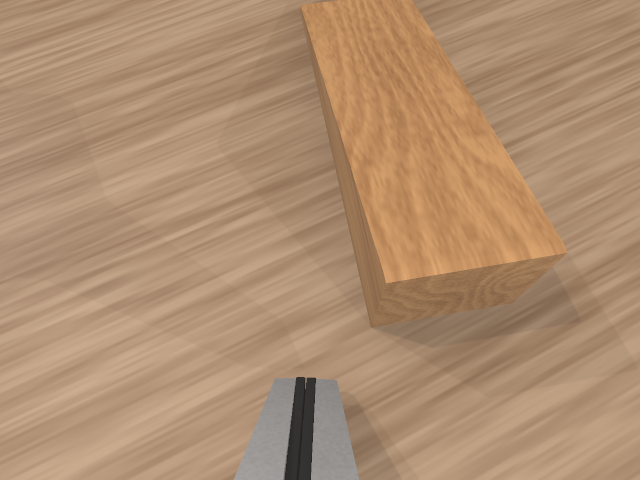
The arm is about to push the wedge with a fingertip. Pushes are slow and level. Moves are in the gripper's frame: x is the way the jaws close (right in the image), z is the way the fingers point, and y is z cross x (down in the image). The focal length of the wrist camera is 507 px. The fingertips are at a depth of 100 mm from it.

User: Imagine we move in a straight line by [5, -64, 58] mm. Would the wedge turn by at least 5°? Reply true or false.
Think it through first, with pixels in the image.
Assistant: The push goes from [305, 388] to [339, 60].
In the image, it goes mostly up.
The center of mass is at [409, 157]. Projected to the push's height, it's at [407, 166].
The push's line passes left of the center of mass.
Pushing up, left of the center of mass, turns it clockwise.
Answer: true
